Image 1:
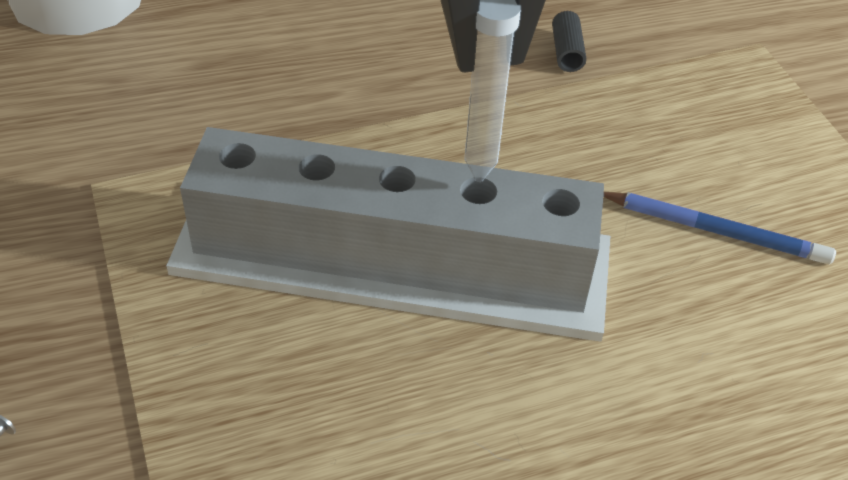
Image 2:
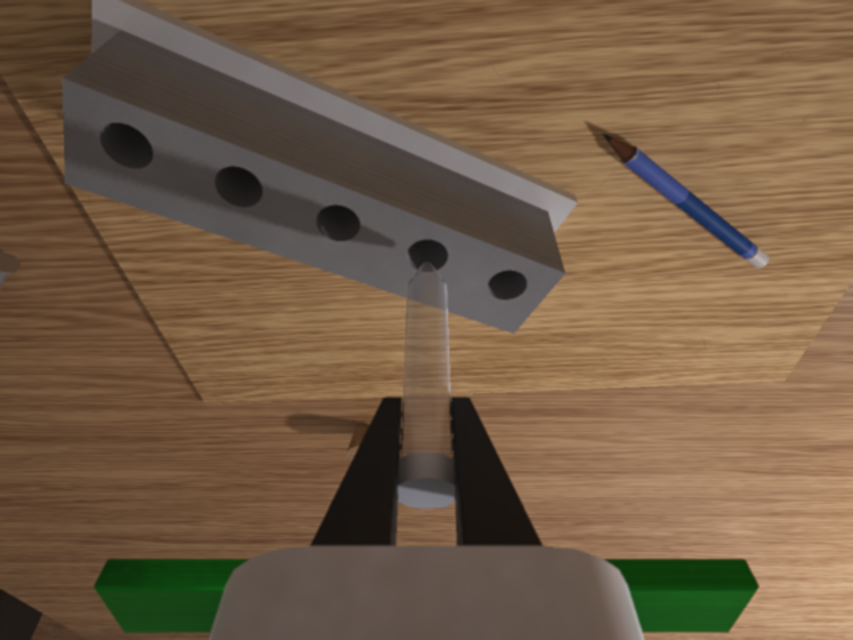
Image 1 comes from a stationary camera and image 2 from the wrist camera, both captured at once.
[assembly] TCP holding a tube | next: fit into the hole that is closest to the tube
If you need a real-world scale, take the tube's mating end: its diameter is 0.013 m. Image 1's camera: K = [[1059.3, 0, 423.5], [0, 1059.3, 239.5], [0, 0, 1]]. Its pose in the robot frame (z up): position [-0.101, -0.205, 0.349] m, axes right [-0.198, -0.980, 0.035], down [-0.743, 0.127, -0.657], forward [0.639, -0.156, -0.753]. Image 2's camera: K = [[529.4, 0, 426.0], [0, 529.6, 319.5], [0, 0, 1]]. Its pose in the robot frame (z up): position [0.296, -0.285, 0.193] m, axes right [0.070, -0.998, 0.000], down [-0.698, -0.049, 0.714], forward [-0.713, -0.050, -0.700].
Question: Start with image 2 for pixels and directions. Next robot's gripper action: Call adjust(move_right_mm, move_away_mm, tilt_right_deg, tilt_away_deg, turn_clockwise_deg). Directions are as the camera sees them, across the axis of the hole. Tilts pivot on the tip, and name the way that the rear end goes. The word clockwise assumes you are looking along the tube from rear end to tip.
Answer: adjust(0.1, 0.6, 0, 0, 0)
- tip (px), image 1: [479, 179]
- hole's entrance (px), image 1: [478, 190]
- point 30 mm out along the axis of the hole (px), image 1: [484, 135]
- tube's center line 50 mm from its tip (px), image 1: [489, 82]
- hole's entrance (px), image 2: [427, 256]
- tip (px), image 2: [427, 265]
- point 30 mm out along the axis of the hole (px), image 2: [427, 316]
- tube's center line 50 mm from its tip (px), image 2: [426, 381]
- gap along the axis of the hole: 5.8 mm
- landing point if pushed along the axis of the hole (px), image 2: [427, 254]
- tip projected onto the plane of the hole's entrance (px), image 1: [477, 189]
